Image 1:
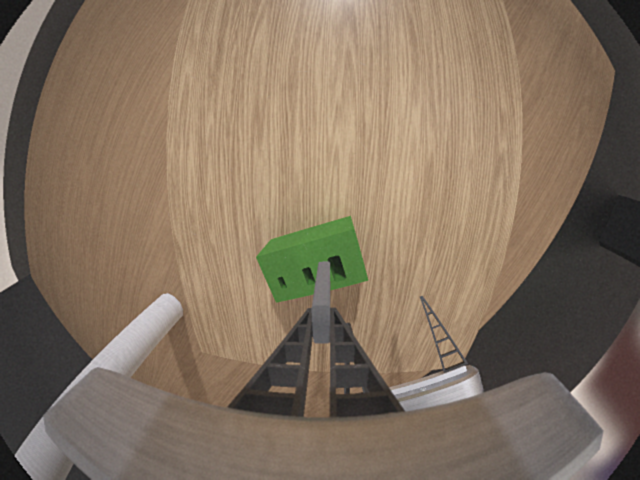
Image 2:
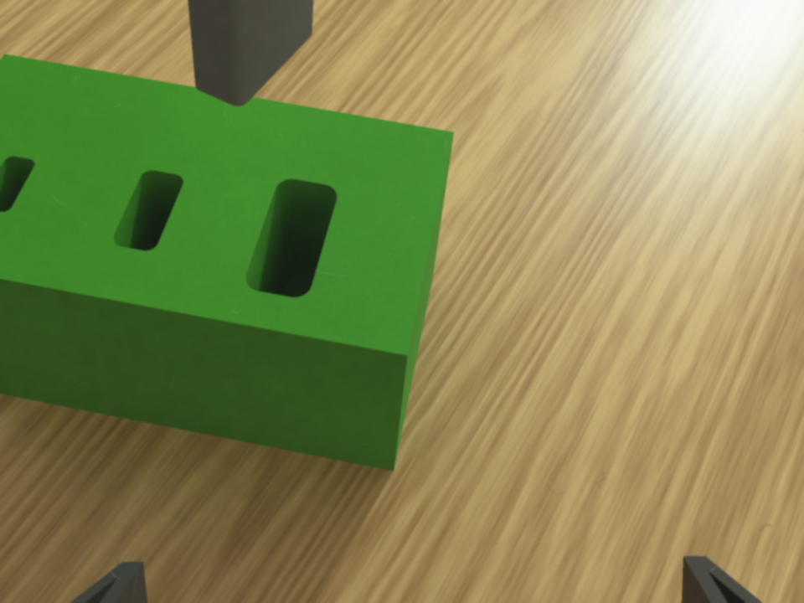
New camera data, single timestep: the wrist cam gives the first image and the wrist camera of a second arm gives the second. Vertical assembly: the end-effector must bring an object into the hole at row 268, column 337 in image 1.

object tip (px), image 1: (324, 275)
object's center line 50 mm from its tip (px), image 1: (322, 307)
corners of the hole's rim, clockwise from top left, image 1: (326, 258), (339, 254), (347, 279), (334, 282)
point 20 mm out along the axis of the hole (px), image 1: (337, 279)
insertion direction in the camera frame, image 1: [0.07, -0.31, 0.95]
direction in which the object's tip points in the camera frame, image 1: [0.04, -0.21, 0.98]
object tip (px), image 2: (256, 58)
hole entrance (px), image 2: (292, 235)
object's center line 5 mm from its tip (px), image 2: (255, 31)
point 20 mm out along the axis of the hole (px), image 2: (285, 160)
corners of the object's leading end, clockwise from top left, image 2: (191, 87), (269, 12), (315, 31), (241, 109)
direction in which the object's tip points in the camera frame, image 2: [-0.12, 0.59, 0.80]
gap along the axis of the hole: 30.2 mm
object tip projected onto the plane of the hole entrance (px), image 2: (271, 182)
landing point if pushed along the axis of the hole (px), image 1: (326, 260)
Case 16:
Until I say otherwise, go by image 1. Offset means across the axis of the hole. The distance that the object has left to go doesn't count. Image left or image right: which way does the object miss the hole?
Image left
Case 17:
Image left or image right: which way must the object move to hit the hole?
Image right
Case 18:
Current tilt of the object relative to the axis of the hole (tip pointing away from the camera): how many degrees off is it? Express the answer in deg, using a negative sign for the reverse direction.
6.0
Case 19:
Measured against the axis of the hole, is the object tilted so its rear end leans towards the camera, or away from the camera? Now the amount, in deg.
towards, 6.0°
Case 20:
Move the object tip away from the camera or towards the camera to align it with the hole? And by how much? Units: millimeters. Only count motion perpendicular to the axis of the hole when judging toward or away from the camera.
away, 8.0 mm
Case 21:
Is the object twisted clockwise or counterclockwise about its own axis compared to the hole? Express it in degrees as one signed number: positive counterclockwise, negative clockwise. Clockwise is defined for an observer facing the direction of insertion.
-15.6
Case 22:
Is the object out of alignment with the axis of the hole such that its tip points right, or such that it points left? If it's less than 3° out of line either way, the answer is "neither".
neither
